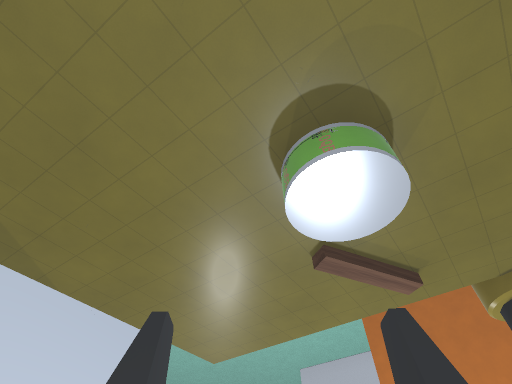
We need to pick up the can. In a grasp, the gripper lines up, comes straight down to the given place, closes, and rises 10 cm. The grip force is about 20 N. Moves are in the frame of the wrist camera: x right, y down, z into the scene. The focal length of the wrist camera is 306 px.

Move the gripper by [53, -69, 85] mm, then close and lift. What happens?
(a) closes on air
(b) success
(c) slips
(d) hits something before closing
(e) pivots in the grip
b
